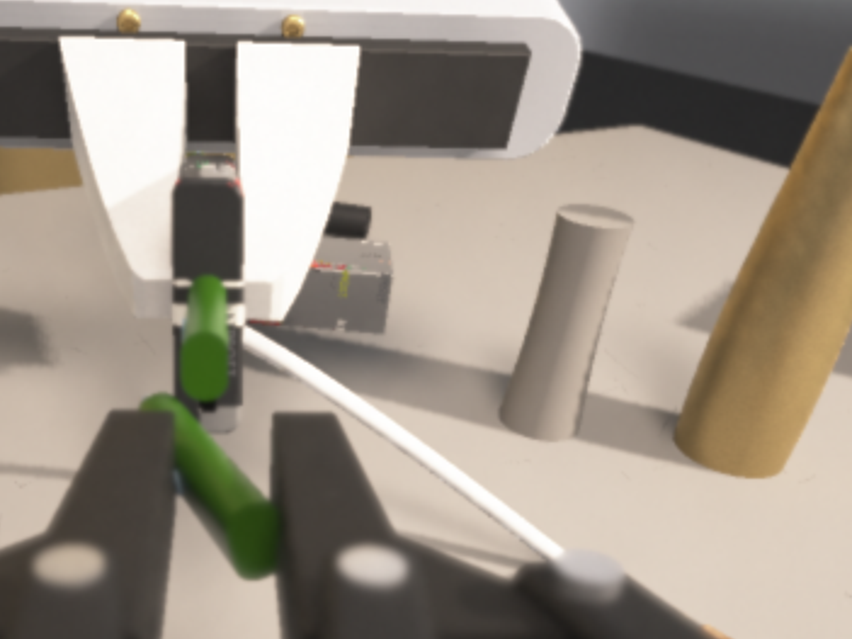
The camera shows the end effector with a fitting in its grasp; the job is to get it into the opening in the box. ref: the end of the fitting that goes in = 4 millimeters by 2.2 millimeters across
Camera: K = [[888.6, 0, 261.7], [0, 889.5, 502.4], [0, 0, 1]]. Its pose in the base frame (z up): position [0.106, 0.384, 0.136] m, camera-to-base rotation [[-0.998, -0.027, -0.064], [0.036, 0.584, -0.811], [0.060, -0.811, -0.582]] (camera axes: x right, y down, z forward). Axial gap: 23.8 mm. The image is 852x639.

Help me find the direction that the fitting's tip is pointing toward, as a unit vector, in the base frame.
[0.32, -0.93, -0.18]
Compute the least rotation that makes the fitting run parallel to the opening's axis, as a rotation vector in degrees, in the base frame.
[0, 3, -18]
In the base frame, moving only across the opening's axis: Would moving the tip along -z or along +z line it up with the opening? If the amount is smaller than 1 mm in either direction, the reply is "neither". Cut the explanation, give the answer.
-z
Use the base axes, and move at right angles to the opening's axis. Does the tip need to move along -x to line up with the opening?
yes
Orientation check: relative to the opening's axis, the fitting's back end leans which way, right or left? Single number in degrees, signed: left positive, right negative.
-19
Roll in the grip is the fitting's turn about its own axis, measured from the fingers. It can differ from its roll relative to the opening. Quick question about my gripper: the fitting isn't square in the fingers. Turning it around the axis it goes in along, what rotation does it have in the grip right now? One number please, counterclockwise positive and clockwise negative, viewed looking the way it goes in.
13°
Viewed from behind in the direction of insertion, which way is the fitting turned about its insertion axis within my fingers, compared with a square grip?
Anticlockwise
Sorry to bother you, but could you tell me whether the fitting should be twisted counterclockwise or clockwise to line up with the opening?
Clockwise
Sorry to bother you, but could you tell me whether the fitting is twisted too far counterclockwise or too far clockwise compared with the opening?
Counterclockwise
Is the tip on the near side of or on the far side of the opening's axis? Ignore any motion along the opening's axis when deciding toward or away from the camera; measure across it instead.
near side
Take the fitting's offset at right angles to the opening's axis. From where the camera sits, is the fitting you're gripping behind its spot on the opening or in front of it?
In front
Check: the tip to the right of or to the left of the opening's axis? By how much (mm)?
left, 8.1 mm
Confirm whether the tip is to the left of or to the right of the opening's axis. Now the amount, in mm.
left, 8.1 mm
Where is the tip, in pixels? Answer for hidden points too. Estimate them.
[149, 408]
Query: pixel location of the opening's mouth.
[207, 398]
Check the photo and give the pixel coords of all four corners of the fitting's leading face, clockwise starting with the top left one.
[137, 396], [153, 391], [160, 418], [145, 424]
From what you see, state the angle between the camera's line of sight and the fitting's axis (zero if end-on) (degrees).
24°
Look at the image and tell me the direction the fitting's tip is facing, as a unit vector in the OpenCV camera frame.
[-0.36, -0.41, 0.84]
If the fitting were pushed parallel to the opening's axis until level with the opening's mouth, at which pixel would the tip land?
[159, 357]
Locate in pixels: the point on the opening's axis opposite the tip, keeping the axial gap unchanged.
[205, 455]
